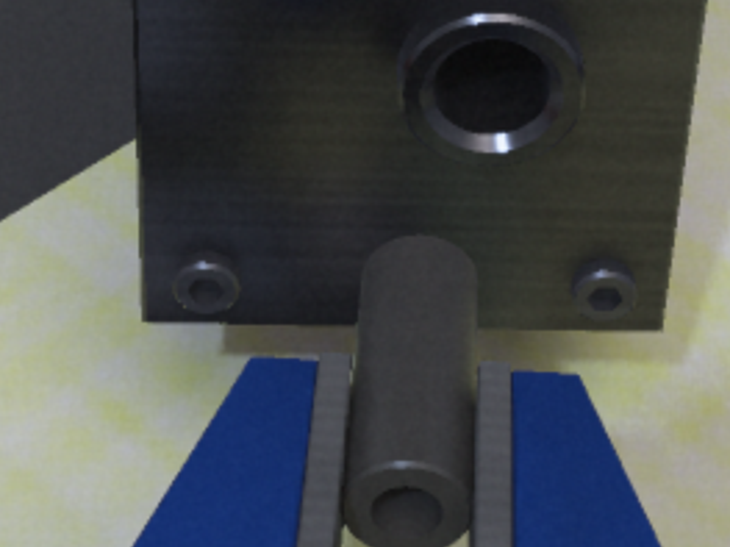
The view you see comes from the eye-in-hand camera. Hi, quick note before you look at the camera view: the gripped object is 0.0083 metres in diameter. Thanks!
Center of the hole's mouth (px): [492, 95]
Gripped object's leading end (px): [419, 280]
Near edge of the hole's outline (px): [490, 46]
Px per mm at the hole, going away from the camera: 10.8
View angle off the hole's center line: 38°
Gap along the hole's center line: 11.6 mm
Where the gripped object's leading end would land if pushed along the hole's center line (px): [418, 172]
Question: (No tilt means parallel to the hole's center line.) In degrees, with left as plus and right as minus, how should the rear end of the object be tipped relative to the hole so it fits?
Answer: -3°
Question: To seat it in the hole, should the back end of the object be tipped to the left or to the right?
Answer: right
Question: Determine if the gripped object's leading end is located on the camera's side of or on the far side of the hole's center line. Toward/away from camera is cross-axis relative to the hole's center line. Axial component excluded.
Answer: Far side
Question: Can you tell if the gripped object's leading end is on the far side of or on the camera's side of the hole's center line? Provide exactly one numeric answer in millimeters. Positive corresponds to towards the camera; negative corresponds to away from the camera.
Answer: -7.0
